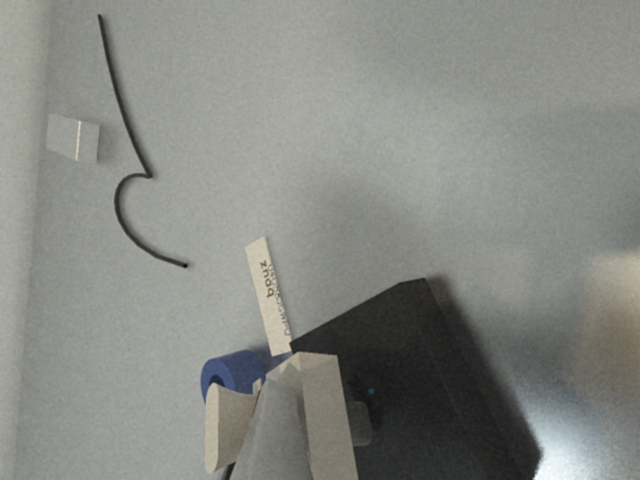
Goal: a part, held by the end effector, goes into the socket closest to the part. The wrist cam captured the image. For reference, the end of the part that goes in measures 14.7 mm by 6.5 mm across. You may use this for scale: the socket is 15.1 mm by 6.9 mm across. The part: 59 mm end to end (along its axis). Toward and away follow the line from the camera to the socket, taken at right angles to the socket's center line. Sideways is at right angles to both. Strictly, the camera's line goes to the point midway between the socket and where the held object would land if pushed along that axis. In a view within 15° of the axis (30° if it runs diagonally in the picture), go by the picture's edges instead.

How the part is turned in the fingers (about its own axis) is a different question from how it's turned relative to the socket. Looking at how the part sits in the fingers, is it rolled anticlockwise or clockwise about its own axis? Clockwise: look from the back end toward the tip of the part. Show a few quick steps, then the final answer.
Across its tip, its midline runs from (360, 403) to (368, 443)
Square in the fingers, that would run from (356, 407) to (373, 439)
So it's rolled about 23° clockwise
Answer: clockwise

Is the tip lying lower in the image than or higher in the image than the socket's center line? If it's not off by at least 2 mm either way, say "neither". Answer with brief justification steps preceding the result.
Tip at (364, 422), socket at (359, 395)
Gap along the axis ≈ 2.6 mm
Pushed straight in, it lands at (368, 420)
Its miss has a component of 26.0 px toward the bottom of the picture
Scale that way ≈ 2.88 px/mm
Offset = 26.0 / 2.88 = 9.0 mm
Answer: lower

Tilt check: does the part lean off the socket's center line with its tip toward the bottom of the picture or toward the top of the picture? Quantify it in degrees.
21 degrees down

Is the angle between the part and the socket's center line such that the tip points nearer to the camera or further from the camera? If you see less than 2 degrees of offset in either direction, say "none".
nearer

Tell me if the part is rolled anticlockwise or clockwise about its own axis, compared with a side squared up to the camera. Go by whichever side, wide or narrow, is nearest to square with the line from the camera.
anticlockwise

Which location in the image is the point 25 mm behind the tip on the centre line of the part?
(308, 424)

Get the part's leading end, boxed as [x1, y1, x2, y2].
[356, 402, 372, 443]

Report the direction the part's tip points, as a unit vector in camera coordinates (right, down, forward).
[0.79, 0.25, 0.56]

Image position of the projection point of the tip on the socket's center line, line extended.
(355, 397)
